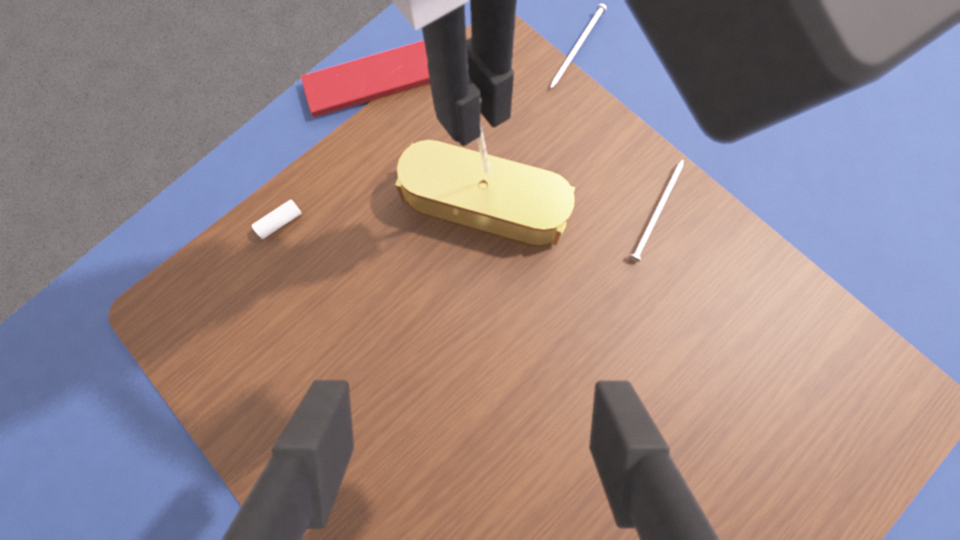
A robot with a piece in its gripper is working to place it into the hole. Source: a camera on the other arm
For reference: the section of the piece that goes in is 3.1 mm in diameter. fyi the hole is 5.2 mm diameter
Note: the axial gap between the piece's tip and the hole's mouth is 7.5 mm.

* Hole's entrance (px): (482, 184)
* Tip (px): (487, 174)
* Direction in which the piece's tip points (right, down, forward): [0.10, 0.18, 0.98]
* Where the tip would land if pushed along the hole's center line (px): (487, 180)
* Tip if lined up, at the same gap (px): (482, 177)
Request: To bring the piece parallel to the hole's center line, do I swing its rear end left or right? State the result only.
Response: Right
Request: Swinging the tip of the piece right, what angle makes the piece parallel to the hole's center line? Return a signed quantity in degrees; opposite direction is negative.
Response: -5
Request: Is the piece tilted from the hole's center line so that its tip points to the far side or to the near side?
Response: Far side
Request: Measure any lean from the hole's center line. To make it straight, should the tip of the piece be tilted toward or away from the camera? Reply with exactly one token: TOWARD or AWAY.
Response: TOWARD
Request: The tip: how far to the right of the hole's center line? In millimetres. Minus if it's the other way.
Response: 2.9
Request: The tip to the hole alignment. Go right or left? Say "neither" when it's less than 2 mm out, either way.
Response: Left
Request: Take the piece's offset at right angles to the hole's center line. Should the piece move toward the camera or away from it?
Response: toward
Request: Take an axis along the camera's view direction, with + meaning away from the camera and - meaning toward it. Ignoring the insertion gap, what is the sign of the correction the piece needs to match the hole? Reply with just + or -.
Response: -
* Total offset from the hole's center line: 3.7 mm
